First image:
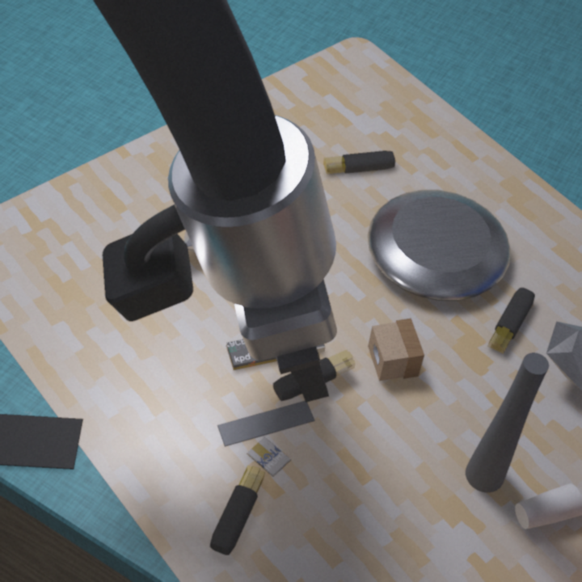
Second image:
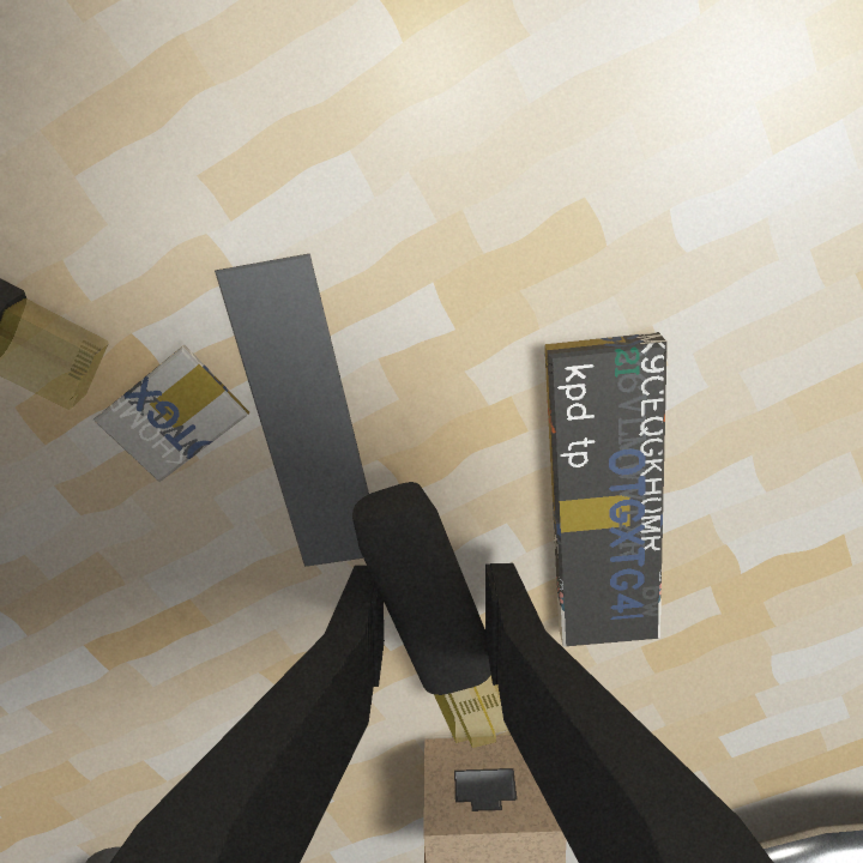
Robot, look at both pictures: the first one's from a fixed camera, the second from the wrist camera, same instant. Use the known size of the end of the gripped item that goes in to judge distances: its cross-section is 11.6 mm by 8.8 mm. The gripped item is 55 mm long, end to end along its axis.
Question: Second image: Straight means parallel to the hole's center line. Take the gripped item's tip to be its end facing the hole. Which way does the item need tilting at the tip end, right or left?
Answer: Left

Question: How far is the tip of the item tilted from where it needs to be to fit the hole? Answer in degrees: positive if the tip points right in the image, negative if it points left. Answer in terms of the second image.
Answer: +16°

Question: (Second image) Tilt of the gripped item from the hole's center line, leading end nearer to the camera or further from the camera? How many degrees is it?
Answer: nearer, 1°

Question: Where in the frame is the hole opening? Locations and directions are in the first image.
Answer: (376, 354)

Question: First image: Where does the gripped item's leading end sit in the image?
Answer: (350, 358)

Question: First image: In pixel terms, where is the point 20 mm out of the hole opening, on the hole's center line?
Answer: (347, 359)

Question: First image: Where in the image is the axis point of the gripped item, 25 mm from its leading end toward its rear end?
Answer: (317, 373)

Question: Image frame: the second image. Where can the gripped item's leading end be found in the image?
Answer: (483, 724)

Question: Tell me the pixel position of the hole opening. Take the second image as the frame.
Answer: (485, 785)

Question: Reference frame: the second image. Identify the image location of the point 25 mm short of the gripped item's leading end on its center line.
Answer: (442, 631)

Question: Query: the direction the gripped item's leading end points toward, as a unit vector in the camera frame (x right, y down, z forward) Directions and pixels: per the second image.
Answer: [0.33, 0.86, 0.39]

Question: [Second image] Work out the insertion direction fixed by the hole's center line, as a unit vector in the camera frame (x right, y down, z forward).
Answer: [0.05, 0.90, 0.44]

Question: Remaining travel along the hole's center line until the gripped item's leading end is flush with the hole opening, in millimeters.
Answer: 17.5 mm

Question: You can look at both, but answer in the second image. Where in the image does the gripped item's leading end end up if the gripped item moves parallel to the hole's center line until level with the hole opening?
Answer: (484, 784)

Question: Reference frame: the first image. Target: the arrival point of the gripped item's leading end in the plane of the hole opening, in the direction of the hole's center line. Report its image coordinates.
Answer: (376, 354)
